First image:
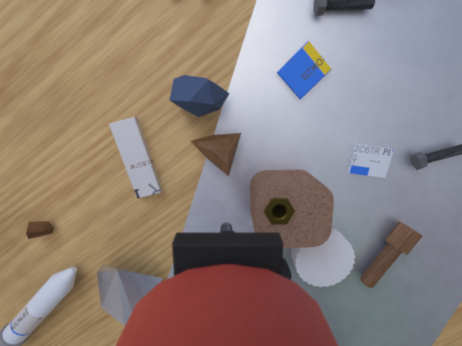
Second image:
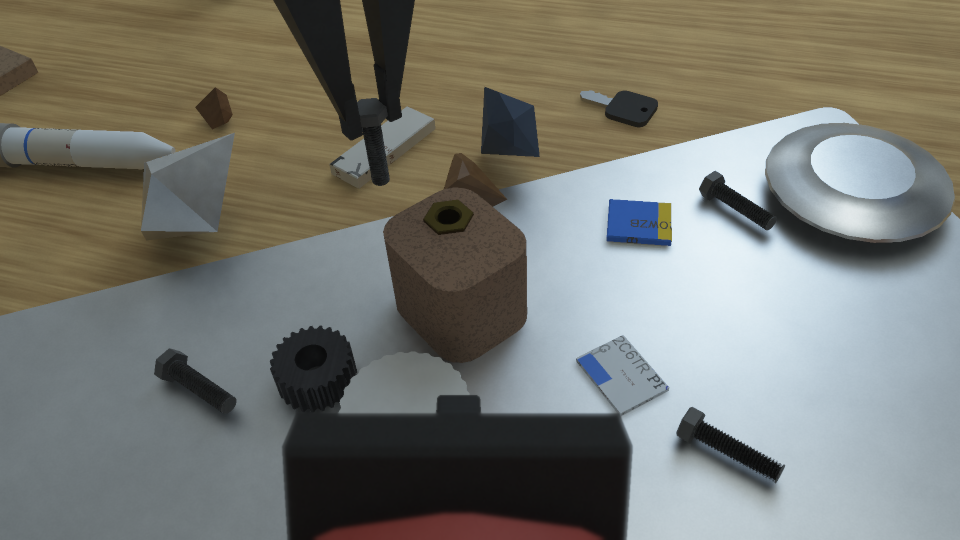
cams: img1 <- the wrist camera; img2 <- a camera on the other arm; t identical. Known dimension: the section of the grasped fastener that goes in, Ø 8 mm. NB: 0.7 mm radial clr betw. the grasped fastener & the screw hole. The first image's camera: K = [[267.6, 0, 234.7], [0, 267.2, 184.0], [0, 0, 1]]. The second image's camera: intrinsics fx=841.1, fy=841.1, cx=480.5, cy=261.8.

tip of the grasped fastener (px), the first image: [226, 227]
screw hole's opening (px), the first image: [279, 212]
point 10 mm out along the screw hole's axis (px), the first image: [282, 217]
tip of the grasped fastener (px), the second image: [381, 180]
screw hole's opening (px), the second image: [448, 215]
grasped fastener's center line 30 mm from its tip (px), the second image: [371, 124]
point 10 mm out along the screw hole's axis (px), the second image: [446, 197]
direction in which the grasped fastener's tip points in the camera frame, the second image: [0.05, 0.69, 0.73]
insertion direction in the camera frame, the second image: [0.05, 0.69, 0.73]
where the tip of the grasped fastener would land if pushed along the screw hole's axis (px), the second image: [381, 182]
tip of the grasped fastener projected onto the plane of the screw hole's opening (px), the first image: [226, 226]

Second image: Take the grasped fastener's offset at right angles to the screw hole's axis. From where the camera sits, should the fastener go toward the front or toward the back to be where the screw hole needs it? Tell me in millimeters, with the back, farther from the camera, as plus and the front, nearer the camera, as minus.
-26 mm

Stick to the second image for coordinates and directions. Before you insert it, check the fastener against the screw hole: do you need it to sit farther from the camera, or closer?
Closer
